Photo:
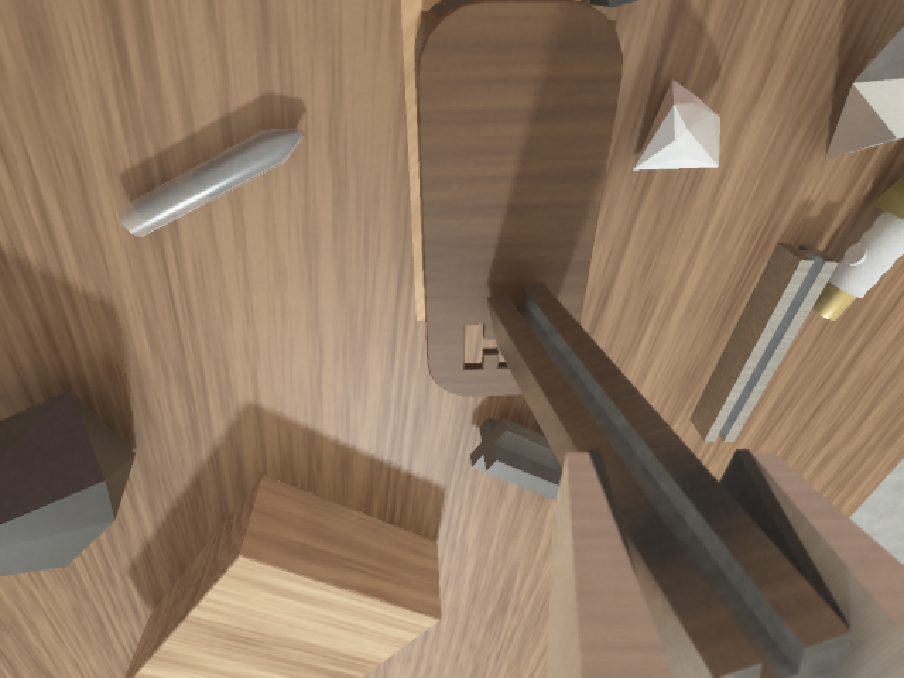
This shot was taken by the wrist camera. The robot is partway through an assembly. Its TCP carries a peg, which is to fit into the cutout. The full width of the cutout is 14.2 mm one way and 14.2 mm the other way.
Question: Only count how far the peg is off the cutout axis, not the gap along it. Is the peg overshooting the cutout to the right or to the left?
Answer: right

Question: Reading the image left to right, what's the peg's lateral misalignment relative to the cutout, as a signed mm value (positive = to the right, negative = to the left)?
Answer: +8.8 mm

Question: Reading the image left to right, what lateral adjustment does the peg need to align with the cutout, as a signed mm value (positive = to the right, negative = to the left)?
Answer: -8.8 mm

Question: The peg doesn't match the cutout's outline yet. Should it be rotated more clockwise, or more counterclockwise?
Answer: It should be rotated more clockwise.

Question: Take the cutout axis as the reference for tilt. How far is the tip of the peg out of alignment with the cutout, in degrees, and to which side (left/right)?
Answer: 8 degrees, left

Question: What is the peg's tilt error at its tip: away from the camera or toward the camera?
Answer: The tip is off by 4° away from the camera.

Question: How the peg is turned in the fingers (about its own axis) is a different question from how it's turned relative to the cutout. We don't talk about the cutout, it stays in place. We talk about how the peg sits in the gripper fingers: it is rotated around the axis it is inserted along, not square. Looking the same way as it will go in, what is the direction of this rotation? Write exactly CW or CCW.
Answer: CCW

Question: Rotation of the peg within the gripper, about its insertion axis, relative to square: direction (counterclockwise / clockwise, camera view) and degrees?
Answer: counterclockwise, 13°

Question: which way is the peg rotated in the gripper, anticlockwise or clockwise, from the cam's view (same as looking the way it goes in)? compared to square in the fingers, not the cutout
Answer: anticlockwise

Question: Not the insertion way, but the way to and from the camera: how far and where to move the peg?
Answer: 9.1 mm farther from the camera
